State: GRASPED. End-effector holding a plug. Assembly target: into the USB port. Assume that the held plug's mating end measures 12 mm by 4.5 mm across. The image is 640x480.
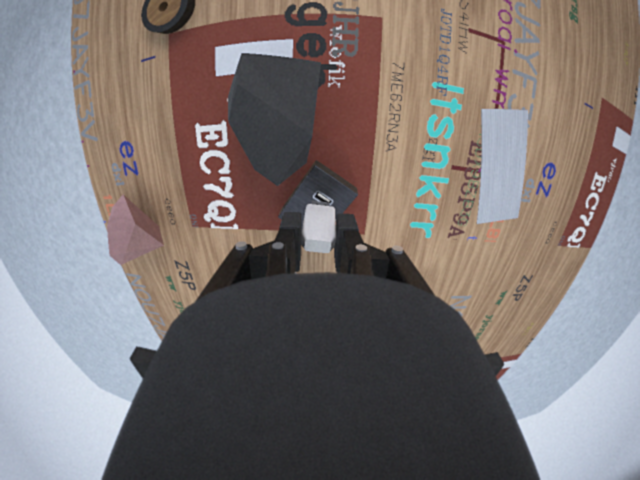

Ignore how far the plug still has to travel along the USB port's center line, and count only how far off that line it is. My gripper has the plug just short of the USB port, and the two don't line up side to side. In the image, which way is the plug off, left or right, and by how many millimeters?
Left, 1.3 mm

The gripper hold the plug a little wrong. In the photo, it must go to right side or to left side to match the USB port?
Right side

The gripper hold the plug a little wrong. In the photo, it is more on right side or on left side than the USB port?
Left side

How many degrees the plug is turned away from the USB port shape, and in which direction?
28° counterclockwise

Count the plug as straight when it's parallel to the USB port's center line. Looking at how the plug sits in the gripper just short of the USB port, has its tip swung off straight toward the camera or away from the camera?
Its tip has swung 2° away from the camera.

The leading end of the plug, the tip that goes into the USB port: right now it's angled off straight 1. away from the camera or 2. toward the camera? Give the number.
1
